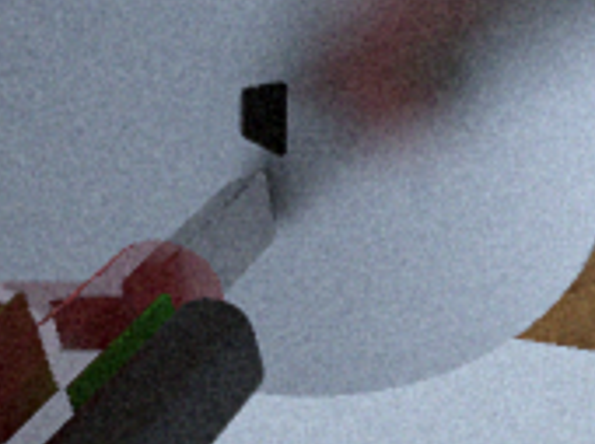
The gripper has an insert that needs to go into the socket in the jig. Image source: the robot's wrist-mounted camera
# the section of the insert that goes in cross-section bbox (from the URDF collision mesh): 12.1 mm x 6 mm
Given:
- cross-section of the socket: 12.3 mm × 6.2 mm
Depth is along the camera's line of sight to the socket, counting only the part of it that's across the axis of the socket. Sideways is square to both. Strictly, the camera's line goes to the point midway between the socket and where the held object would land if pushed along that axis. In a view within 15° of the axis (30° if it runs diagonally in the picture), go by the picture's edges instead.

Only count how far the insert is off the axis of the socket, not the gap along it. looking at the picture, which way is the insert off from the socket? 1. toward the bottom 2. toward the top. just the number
1
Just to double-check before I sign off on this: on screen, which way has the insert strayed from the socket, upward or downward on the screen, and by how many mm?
Downward, 8.2 mm
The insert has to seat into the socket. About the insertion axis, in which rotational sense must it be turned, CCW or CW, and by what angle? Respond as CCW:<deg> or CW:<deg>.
CW:10
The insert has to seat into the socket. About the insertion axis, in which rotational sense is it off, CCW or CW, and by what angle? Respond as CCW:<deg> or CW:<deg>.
CCW:10
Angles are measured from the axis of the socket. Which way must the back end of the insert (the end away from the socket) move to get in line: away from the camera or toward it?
Away from the camera
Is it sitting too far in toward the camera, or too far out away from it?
Too far out away from it
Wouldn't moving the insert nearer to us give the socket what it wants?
Yes
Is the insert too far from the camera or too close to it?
Too far from the camera, by 11.9 mm.
